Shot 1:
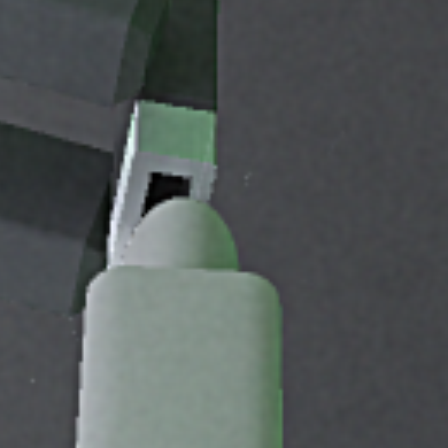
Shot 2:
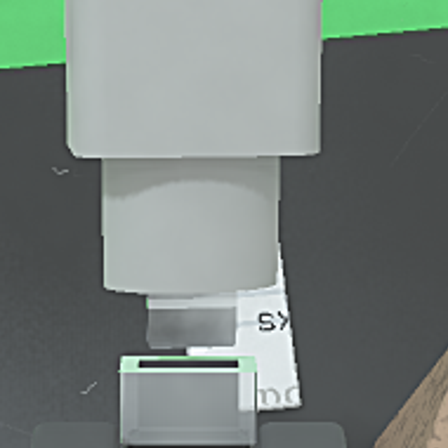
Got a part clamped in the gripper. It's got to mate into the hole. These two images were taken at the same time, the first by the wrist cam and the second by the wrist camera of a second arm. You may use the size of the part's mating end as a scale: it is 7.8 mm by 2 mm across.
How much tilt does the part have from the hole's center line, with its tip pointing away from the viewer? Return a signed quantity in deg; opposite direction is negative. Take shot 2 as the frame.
0
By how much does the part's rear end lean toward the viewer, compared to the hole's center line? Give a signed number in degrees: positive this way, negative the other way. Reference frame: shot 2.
0
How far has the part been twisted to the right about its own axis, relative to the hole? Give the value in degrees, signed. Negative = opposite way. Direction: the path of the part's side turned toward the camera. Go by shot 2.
7
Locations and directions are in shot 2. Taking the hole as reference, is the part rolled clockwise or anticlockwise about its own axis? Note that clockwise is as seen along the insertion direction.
anticlockwise
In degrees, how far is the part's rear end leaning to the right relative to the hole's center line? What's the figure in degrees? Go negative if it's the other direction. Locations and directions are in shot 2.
0
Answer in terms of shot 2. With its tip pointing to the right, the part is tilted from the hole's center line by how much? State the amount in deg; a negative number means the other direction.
0
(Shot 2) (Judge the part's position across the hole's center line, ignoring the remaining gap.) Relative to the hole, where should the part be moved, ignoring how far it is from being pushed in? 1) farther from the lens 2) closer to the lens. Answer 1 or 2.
2
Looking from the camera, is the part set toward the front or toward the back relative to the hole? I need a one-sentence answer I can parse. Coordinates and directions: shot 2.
It is set toward the back.
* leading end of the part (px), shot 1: [180, 241]
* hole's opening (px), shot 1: [160, 224]
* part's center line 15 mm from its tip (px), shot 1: [176, 370]
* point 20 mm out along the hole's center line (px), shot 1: [154, 399]
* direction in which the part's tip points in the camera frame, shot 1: [0.03, -0.74, 0.67]
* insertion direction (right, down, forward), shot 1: [0.03, -0.74, 0.67]
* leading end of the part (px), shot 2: [191, 345]
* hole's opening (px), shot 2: [188, 363]
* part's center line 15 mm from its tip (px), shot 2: [191, 173]
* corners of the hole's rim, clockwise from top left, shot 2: [138, 359], [238, 359], [239, 368], [137, 368]
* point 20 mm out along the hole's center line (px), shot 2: [188, 131]
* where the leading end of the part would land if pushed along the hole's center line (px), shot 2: [191, 360]
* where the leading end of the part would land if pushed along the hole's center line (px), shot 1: [180, 230]
